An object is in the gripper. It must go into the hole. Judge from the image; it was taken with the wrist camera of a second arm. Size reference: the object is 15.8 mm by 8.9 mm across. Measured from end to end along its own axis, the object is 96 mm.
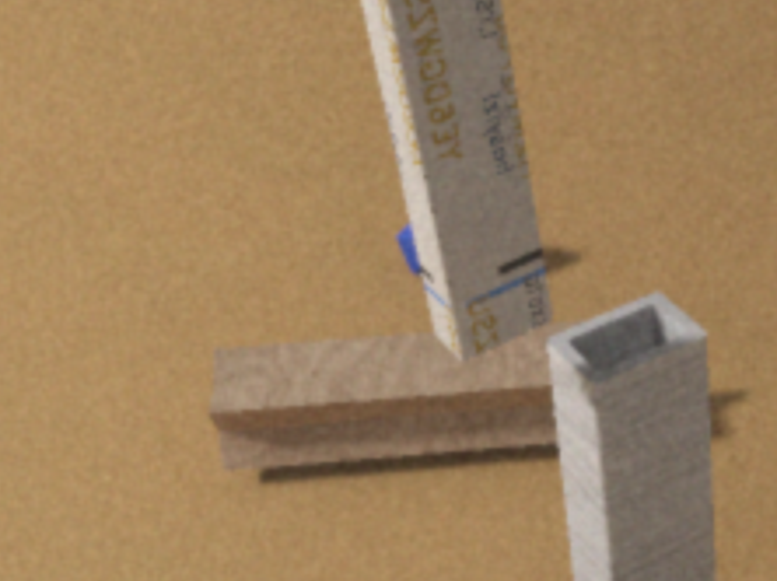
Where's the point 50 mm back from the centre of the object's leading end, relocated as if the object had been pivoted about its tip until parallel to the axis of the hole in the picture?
(454, 27)
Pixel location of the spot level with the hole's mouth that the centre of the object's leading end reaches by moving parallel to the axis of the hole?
(502, 383)
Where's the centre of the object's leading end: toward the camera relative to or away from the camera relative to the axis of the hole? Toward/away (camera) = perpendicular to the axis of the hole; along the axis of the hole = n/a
toward
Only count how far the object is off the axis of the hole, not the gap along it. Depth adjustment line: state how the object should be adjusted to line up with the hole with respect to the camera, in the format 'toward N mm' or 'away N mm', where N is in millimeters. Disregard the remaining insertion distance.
away 8.6 mm
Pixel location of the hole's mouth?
(627, 336)
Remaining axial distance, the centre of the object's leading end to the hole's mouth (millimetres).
10.5 mm
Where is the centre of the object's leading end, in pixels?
(495, 329)
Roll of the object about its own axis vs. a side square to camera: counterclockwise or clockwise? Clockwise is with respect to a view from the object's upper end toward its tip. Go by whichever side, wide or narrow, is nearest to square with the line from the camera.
counterclockwise
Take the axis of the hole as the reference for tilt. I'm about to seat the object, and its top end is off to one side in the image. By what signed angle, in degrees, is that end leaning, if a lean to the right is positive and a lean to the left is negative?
-2.4°
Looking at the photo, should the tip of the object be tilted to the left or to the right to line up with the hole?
To the left.
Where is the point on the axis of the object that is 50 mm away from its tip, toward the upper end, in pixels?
(437, 30)
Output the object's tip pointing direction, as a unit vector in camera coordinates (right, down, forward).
[0.04, 0.78, 0.63]
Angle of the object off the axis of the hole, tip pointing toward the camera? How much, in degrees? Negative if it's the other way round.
-0.7
